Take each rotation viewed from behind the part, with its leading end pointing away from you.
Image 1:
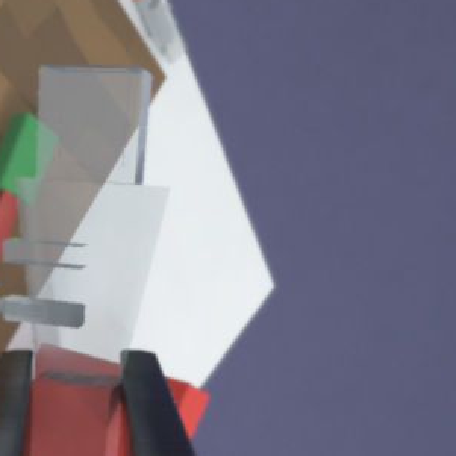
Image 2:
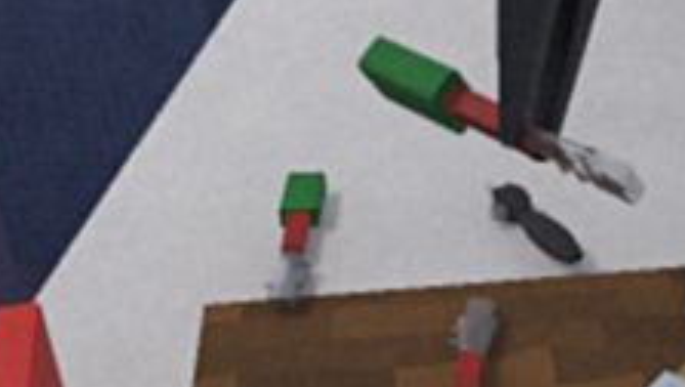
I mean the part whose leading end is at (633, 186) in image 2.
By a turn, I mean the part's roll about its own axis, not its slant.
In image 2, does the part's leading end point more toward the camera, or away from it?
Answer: toward
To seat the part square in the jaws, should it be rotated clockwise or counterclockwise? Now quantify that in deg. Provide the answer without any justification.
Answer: 16.6° clockwise
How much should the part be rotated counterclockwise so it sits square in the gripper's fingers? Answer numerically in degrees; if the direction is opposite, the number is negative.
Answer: -16.6
